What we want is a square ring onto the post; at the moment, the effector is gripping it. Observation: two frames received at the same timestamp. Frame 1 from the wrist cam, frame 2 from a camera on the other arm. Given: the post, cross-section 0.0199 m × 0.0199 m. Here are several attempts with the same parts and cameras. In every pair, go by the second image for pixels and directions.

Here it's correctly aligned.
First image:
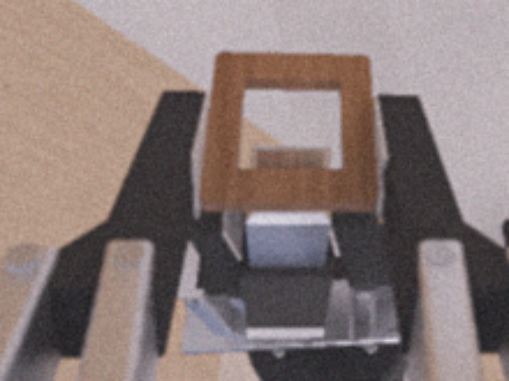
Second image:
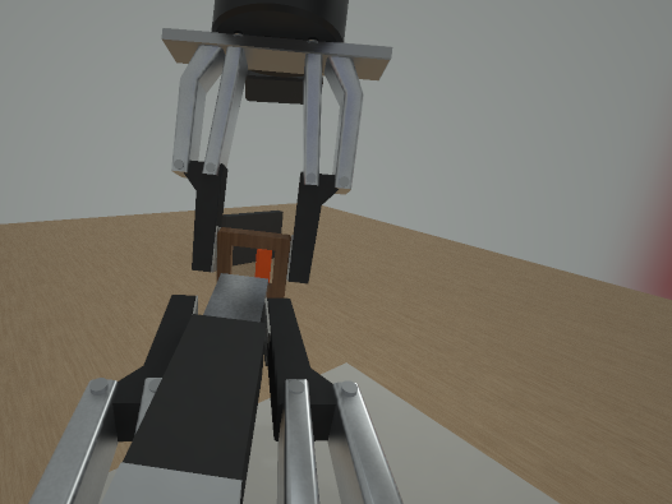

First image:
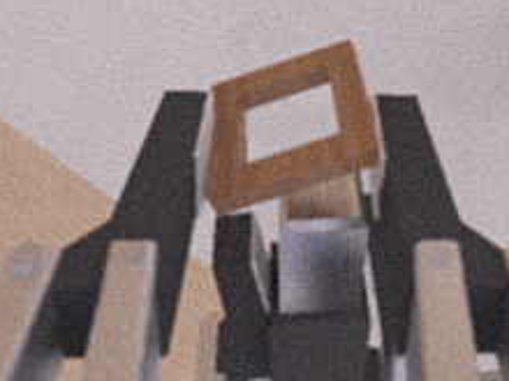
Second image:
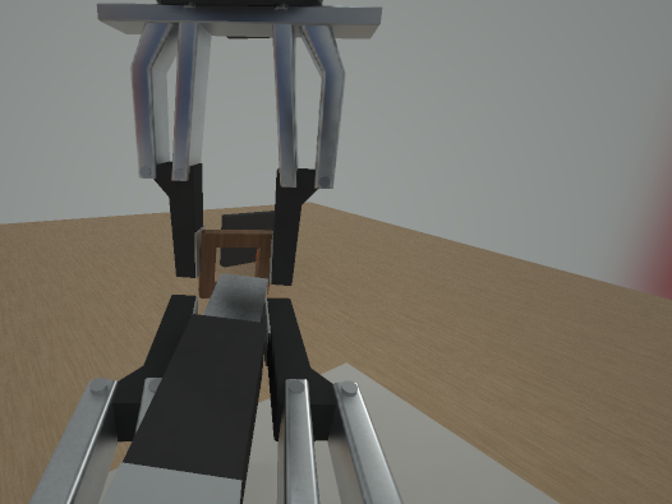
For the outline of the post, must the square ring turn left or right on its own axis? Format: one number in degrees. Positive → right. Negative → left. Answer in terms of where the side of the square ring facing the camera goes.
-2
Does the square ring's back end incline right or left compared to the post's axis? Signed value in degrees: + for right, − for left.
-19
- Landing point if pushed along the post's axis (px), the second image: x=228, y=290

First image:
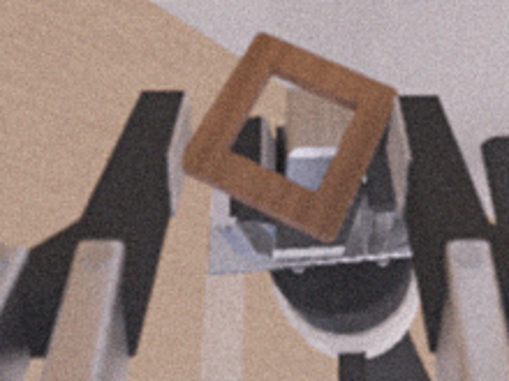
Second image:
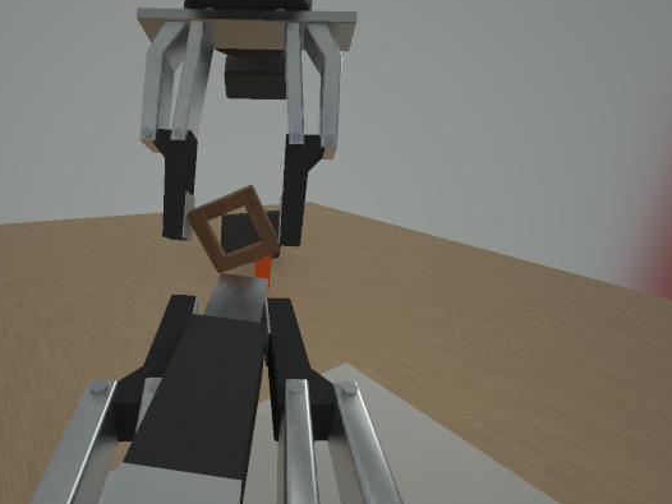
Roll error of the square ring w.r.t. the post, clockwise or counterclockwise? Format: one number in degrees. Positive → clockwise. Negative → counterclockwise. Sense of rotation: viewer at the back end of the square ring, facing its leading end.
29
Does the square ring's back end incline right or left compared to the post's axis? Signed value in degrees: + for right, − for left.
-2
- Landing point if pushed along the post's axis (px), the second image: x=222, y=259

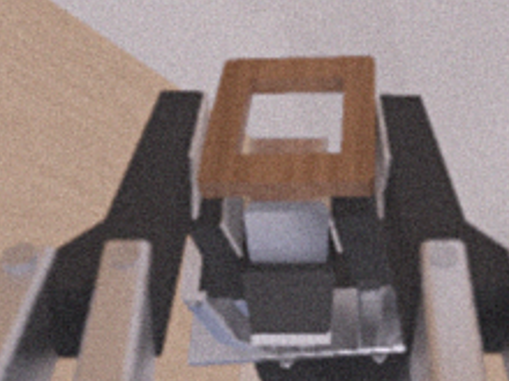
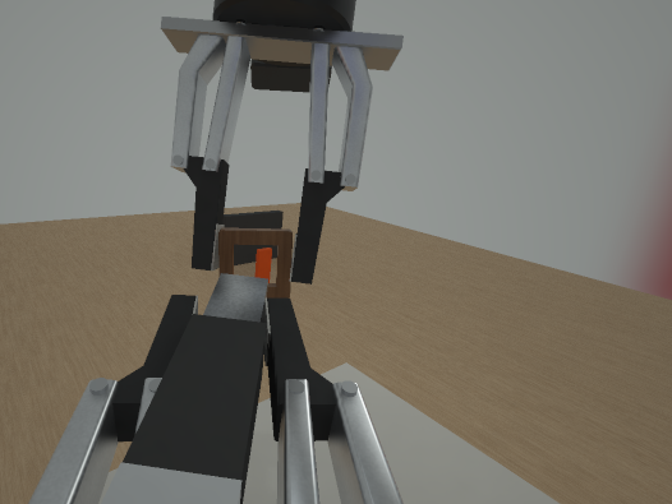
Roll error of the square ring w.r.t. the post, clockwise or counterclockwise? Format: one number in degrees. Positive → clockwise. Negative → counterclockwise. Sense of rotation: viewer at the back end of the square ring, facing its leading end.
3
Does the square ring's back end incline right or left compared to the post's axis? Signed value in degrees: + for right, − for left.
-4
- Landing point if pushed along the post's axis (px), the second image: x=248, y=290

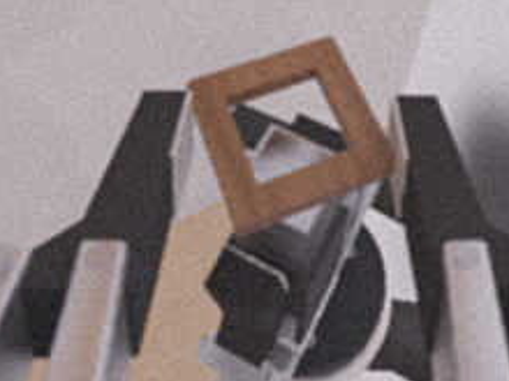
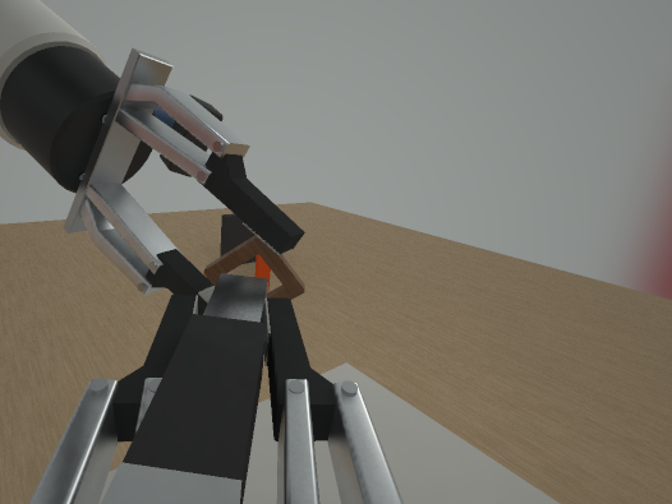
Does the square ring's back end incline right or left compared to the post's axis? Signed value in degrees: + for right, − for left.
0
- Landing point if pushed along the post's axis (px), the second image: x=249, y=297
